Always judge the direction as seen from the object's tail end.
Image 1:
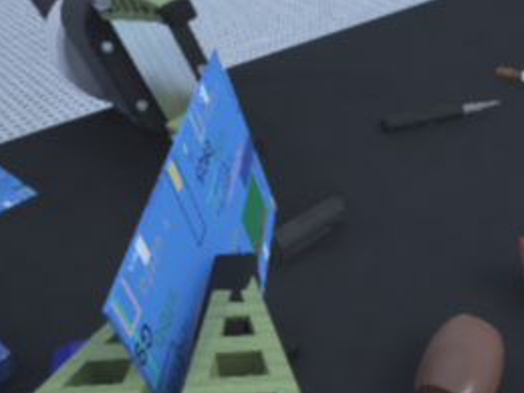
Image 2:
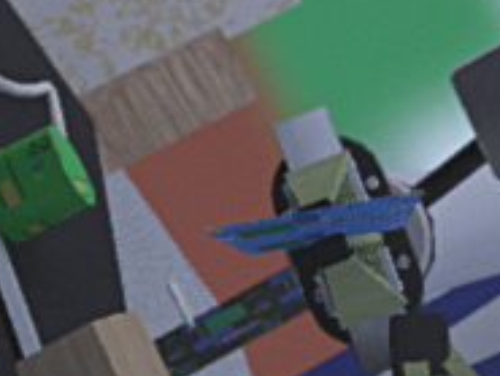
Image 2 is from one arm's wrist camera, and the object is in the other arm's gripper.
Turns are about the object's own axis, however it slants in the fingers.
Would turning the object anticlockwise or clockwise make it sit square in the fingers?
Clockwise
